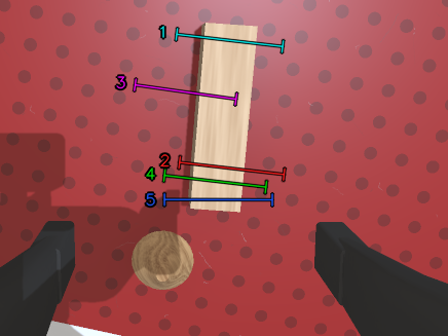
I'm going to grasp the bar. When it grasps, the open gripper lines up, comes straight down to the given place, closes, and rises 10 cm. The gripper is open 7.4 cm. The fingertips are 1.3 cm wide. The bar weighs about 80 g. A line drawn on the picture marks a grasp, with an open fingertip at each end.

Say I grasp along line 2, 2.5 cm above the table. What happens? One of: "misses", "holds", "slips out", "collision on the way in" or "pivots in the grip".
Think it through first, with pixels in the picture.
Open fingertips: (179, 162) and (284, 174)
Way in: clear.
The fingers overlap it by 0.4 cm from their tips.
Width at the pads: 3.6 cm
Once gripped, the pads press on it about 5° from head-on.
Weight: about 80 g
Center of mass: (220, 116), 3.4 cm horizontally from the middle of where it's gripped
The pads can hold that.
Answer: holds
